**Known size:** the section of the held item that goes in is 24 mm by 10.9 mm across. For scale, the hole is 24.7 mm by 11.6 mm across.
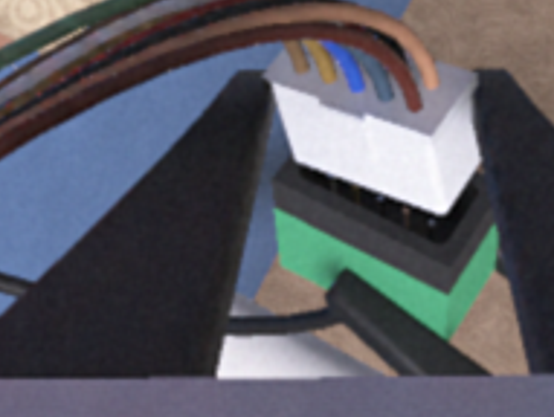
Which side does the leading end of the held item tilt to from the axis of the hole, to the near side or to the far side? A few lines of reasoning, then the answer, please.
Leading end at (386, 158)
10 mm back along its center line: (374, 109)
If it were straight, that would be at (387, 113)
The difference has a component of 4.8 px to the far side
At about 6.14 px/mm, that's 4.8 / 6.14 = 0.8 mm
Its back end leans asin(0.8 / 10) = 5° that way, so its leading end points to the near side
Final answer: near side

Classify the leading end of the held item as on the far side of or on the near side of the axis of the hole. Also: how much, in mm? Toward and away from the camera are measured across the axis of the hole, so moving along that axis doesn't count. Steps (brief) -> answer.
Leading end at (386, 158), hole at (388, 181)
Gap along the axis ≈ 13.0 mm
Pushed straight in, it lands at (386, 211)
Its miss has a component of 30.2 px to the near side
Scale that way ≈ 5.8 px/mm
Offset = 30.2 / 5.8 = 5.2 mm
Final answer: near side, 5.2 mm

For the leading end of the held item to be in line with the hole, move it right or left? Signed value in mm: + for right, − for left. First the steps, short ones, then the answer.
Leading end at (386, 158), hole at (388, 181)
Gap along the axis ≈ 13.0 mm
Pushed straight in, it lands at (386, 211)
Its miss has a component of 1.5 px left
Scale that way ≈ 6.99 px/mm
Offset = 1.5 / 6.99 = 0.2 mm
Final answer: 0.2

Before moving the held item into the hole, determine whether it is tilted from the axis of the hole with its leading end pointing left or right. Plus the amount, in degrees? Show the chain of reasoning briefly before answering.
Leading end at (386, 158)
10 mm back along its center line: (374, 109)
If it were straight, that would be at (387, 113)
The difference has a component of 12.8 px left
At about 7.75 px/mm, that's 12.8 / 7.75 = 1.7 mm
Its back end leans asin(1.7 / 10) = 10° that way, so its leading end points right
Final answer: right, 10 degrees

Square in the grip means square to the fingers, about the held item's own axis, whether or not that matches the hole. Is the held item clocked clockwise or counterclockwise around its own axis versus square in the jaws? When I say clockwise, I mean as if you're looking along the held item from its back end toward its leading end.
clockwise

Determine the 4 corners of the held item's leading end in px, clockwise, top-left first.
(334, 105), (484, 156), (444, 216), (292, 160)

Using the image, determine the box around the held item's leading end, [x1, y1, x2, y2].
[292, 105, 484, 216]

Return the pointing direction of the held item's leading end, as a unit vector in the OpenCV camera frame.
[0.15, 0.68, 0.72]

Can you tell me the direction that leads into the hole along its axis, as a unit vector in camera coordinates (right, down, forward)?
[-0.01, 0.62, 0.78]
